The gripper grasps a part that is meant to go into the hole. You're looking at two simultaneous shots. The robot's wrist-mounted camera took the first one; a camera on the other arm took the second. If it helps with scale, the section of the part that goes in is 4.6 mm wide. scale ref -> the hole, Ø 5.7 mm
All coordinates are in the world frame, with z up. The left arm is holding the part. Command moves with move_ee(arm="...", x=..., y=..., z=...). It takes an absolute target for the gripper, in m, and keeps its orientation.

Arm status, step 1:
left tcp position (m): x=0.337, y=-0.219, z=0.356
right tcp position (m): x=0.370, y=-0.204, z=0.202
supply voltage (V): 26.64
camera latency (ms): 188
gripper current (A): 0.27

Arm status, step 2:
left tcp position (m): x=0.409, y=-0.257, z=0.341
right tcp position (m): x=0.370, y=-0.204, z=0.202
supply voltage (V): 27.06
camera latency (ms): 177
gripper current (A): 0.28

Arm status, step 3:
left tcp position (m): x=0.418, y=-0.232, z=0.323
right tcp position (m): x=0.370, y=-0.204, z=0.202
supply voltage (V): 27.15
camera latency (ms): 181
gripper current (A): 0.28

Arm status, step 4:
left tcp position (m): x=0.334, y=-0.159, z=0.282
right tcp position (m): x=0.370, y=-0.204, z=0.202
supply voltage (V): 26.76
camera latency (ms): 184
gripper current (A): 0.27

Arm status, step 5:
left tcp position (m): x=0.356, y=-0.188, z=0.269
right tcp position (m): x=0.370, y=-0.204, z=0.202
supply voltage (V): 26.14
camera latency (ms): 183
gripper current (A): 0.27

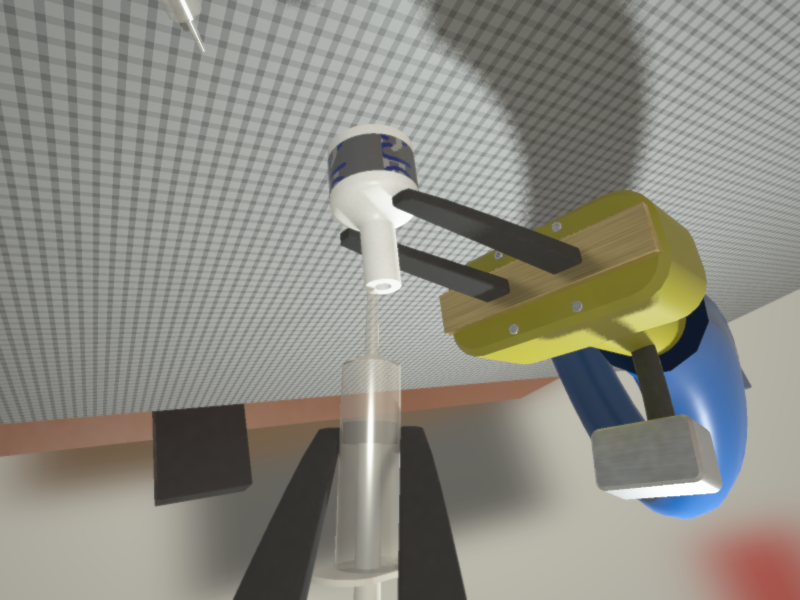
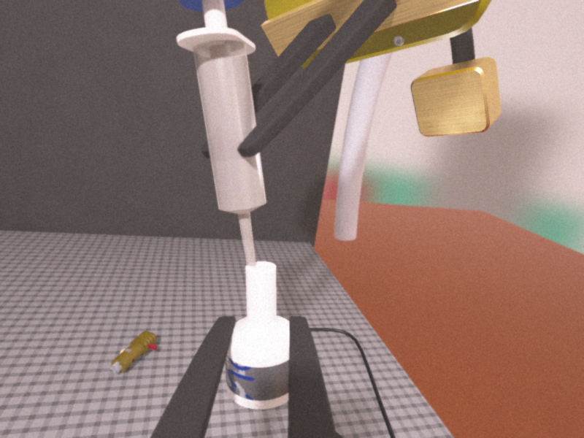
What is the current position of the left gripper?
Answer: x=0.356, y=-0.188, z=0.269

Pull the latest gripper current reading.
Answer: 0.27 A

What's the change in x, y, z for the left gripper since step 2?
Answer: x=-0.053, y=0.069, z=-0.072
